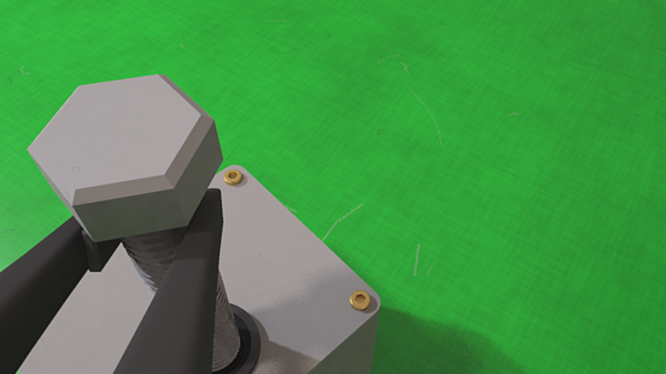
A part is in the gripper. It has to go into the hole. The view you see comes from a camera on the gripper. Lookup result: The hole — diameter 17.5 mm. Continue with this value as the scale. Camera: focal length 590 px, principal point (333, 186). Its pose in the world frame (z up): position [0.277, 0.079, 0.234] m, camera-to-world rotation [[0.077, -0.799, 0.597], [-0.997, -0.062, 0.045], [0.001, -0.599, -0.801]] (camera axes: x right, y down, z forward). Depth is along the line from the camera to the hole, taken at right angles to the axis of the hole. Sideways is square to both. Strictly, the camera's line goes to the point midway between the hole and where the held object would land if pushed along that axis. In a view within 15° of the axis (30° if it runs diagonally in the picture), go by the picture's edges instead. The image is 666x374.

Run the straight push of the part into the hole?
Yes. It's lined up and straight, so slide it straight in.
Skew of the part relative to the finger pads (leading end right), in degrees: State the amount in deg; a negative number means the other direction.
-0.1
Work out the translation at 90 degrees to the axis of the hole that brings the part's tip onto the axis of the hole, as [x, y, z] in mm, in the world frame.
[0.0, 0.1, 0.0]
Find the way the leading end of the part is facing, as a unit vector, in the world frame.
[0.00, 0.00, -1.00]
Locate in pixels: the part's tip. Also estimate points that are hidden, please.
(212, 344)
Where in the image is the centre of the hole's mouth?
(212, 345)
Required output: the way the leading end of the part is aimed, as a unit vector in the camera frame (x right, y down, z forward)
[0.00, 0.60, 0.80]
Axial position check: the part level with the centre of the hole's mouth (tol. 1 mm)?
Yes
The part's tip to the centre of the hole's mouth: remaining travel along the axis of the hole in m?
0.0002 m
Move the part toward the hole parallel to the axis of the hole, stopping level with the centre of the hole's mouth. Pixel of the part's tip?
(212, 345)
